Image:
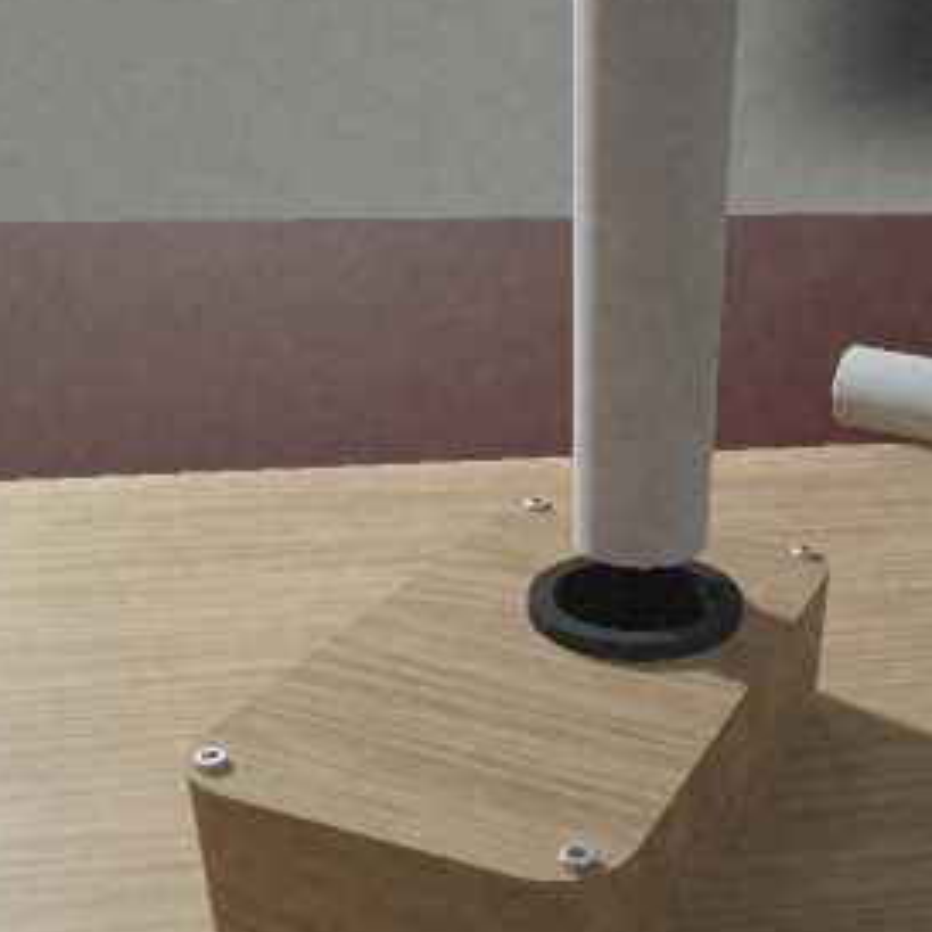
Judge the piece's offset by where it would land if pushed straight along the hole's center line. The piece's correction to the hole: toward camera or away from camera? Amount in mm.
Toward camera, 4 mm.
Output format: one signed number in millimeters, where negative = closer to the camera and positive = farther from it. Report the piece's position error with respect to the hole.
4
